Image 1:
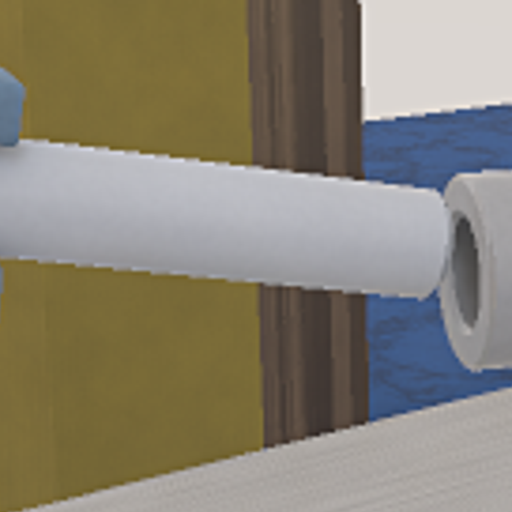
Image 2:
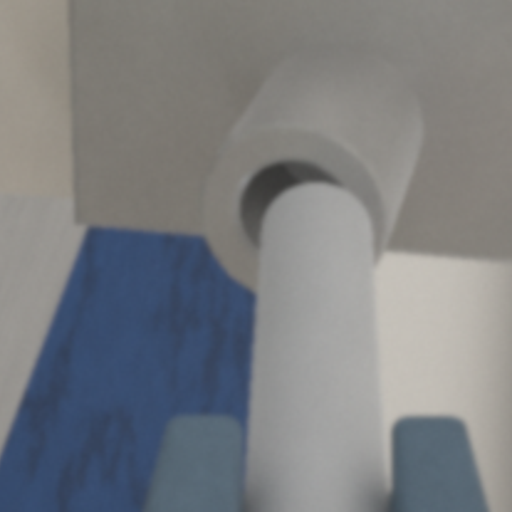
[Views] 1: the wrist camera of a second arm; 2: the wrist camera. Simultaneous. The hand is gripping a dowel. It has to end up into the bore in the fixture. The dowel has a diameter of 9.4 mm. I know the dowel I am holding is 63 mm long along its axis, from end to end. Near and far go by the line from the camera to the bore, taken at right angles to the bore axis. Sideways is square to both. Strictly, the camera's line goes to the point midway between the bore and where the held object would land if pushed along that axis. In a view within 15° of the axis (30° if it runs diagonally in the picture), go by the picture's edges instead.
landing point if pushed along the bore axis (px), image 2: (321, 216)
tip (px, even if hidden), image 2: (316, 226)
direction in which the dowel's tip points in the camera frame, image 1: [0.92, 0.07, 0.38]
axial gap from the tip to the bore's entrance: 2.2 mm
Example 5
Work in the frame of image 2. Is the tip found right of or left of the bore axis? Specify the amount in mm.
2.2 mm right
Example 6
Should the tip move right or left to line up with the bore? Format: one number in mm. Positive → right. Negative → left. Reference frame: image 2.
-2.2
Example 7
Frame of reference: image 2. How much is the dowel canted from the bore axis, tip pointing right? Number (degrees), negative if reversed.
-11.8
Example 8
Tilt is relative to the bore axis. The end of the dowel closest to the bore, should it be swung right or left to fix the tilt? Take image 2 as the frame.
It should be swung right.
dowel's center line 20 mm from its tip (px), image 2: (316, 359)
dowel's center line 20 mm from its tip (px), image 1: (211, 220)
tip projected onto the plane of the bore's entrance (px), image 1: (460, 243)
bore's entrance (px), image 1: (461, 272)
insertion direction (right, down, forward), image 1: [0.96, -0.09, 0.26]
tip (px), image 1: (436, 245)
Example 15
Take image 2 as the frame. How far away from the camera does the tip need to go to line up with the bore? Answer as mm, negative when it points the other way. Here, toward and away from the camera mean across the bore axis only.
1.2
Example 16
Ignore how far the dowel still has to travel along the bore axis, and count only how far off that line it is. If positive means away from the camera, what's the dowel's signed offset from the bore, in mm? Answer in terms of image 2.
-1.2 mm
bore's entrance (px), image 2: (292, 216)
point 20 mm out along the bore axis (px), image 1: (233, 289)
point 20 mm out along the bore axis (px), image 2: (239, 323)
